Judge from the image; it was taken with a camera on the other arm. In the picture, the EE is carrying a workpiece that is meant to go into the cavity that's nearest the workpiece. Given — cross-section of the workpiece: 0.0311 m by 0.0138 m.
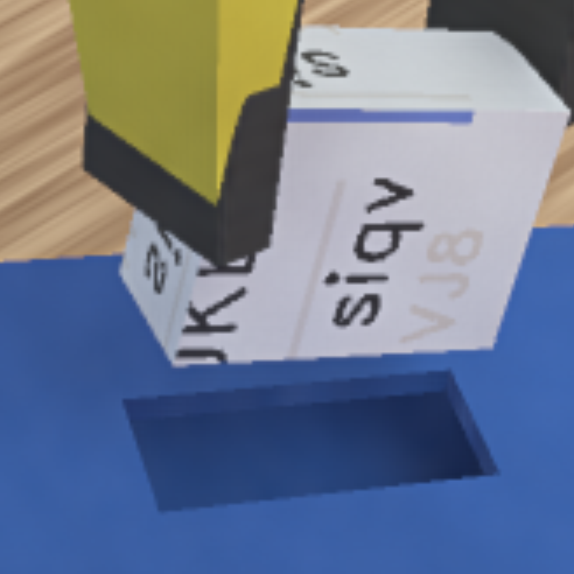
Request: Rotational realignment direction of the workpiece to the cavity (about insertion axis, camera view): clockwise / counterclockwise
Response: clockwise
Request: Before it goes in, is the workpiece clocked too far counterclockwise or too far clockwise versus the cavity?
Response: counterclockwise
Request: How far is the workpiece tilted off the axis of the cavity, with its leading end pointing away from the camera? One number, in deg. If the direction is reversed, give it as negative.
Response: -7
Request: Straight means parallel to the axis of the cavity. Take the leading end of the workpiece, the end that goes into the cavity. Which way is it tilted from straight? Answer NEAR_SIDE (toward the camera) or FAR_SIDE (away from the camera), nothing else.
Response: NEAR_SIDE
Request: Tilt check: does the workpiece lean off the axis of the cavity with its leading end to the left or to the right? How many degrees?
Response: 4° left
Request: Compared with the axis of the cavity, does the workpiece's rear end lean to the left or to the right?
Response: right
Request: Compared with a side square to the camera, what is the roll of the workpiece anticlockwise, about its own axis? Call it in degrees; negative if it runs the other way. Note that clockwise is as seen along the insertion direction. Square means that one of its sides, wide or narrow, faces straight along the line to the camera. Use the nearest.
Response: 31
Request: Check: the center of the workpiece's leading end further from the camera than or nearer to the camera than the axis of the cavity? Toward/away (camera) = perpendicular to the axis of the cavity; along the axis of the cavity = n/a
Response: further
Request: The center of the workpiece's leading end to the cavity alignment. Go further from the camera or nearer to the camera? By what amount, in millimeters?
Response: 2.8 mm nearer
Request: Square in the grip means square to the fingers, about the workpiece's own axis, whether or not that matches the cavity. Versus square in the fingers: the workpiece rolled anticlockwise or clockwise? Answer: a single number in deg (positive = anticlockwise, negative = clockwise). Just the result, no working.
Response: -20
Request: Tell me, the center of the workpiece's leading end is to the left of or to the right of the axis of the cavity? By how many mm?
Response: 2.5 mm left
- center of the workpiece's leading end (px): (309, 311)
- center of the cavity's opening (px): (312, 437)
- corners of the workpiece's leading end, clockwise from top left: (119, 273), (429, 263), (492, 348), (173, 365)
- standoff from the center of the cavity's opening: 12.3 mm
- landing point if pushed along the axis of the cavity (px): (290, 412)
